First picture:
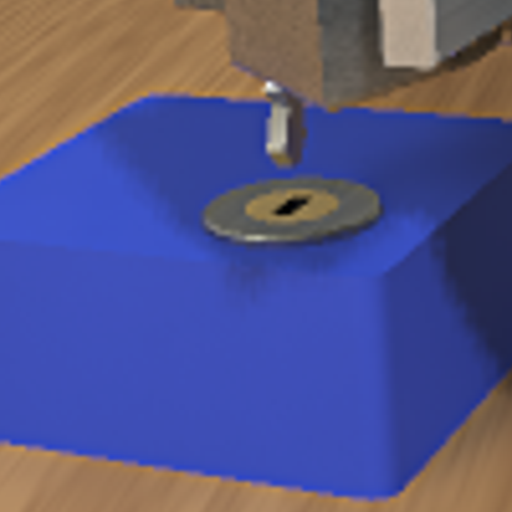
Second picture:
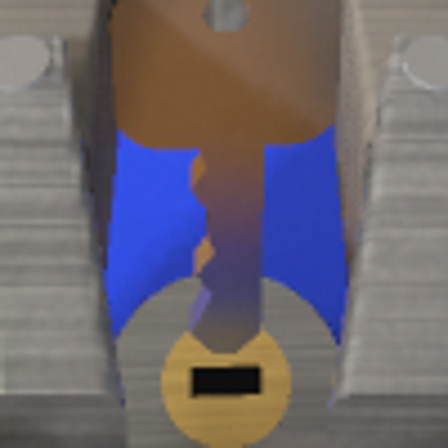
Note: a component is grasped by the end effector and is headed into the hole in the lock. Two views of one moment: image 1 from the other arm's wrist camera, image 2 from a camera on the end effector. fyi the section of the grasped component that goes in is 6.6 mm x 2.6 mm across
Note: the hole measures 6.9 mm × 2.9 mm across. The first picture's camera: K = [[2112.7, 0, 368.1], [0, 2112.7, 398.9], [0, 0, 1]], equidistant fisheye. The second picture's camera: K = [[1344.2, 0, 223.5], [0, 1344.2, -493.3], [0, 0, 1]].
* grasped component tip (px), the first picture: (288, 164)
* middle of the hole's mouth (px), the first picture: (292, 206)
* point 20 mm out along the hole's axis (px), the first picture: (281, 61)
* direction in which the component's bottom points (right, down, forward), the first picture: [0.05, 0.91, 0.42]
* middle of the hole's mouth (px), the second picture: (226, 381)
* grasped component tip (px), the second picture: (224, 341)
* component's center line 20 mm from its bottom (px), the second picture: (225, 193)
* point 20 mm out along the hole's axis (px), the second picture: (226, 238)
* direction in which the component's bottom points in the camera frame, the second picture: [0.00, 0.91, 0.41]
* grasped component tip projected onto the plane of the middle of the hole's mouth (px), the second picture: (224, 381)
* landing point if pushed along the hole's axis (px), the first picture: (291, 206)
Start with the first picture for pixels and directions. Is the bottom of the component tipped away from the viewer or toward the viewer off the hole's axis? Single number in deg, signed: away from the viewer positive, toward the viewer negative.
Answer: 0
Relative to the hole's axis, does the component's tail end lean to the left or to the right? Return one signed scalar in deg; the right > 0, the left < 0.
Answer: 0
